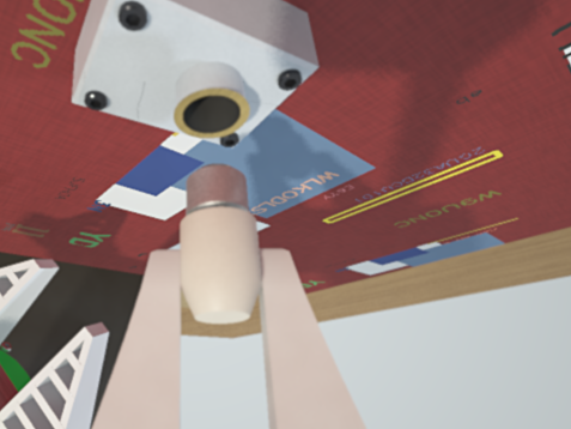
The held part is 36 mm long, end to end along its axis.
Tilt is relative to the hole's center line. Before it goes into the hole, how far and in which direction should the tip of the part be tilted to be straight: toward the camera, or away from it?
3.5° toward the camera
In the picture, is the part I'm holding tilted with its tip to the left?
No
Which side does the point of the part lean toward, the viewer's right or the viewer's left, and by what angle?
The viewer's right, 2.0°
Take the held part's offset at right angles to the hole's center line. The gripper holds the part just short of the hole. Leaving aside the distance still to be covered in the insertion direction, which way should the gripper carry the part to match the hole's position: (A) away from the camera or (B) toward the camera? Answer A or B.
B
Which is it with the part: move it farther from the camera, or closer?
Move it closer to the camera, 1.5 mm.
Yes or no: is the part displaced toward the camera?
No
